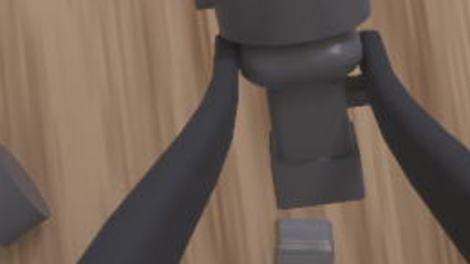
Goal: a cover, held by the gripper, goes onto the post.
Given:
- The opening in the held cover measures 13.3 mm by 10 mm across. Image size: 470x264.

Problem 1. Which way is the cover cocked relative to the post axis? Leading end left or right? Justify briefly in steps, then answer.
Leading end at (319, 184)
30 mm back along its center line: (299, 48)
If it were straight, that would be at (324, 52)
The difference has a component of 25.2 px left
At about 5.05 px/mm, that's 25.2 / 5.05 = 5.0 mm
Its rear end leans asin(5.0 / 30) = 10° that way, so its leading end points right
Answer: Right

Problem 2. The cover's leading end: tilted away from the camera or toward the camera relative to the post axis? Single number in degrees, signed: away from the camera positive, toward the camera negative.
-3

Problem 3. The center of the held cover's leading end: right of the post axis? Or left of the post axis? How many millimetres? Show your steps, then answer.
Leading end at (319, 184), post at (303, 229)
Gap along the axis ≈ 10.6 mm
Pushed straight on, it lands at (317, 229)
Its miss has a component of 13.5 px right
Scale that way ≈ 4.82 px/mm
Offset = 13.5 / 4.82 = 2.8 mm
Answer: Right, 2.8 mm

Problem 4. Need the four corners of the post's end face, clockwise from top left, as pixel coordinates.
(280, 217), (326, 219), (328, 240), (280, 239)

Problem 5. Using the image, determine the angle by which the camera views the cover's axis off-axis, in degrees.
58°
